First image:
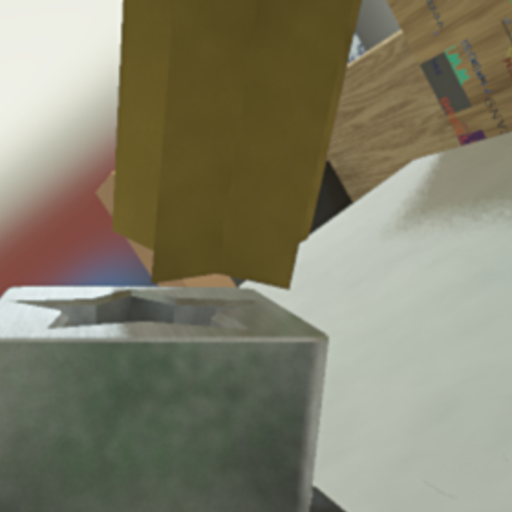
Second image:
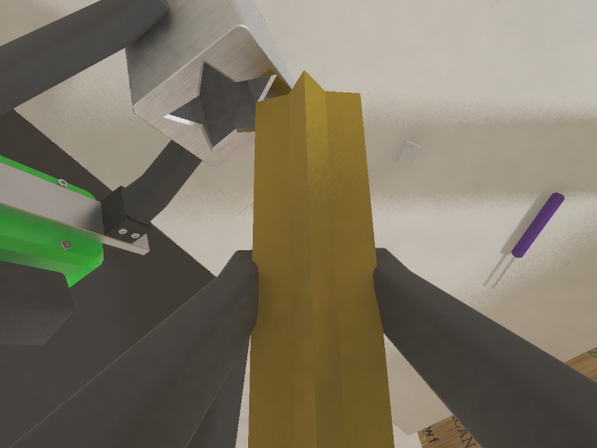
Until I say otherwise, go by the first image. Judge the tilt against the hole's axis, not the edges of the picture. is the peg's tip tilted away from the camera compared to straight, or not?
yes
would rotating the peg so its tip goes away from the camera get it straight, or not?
no
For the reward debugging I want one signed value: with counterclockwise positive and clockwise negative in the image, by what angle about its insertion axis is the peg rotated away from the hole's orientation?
-2.8°
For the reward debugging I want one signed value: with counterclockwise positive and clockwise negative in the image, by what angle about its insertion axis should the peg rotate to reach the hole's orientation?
2.8°
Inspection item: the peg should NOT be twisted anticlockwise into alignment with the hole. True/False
False
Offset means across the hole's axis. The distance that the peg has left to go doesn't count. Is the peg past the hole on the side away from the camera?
Yes
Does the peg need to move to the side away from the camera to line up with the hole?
No
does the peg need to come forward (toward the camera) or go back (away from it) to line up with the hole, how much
forward, 25 mm
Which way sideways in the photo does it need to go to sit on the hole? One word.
left
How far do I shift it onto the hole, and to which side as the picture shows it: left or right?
11 mm to the left
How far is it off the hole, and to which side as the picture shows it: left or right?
11 mm to the right
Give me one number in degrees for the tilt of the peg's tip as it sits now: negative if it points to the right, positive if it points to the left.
+3.6°
